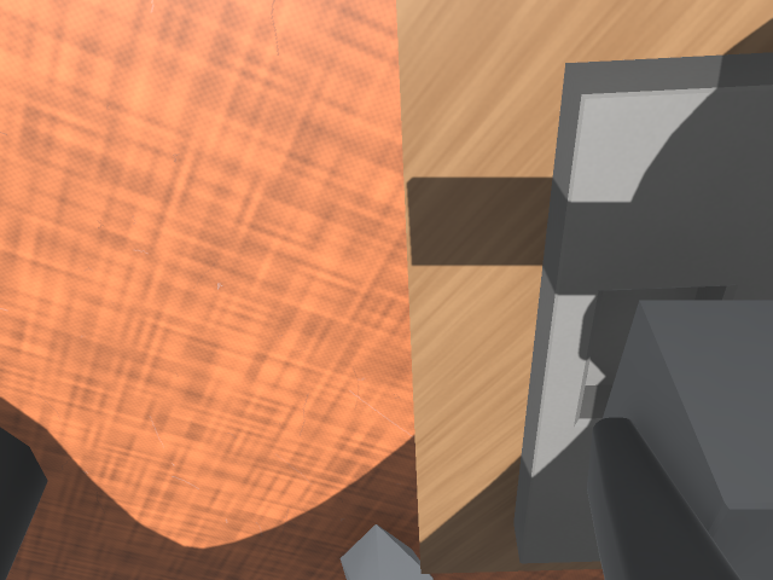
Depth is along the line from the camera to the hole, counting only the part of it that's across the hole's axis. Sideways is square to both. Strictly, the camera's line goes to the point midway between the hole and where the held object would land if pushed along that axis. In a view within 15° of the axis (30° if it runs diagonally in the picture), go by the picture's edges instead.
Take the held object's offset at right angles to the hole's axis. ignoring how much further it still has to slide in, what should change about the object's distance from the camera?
make it farther

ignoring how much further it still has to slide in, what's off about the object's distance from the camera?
it's too close

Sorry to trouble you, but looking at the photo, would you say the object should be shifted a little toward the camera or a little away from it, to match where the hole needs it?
away

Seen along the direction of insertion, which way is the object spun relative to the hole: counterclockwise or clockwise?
It's spun clockwise.

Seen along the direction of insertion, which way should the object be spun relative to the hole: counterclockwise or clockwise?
It should be spun counterclockwise.
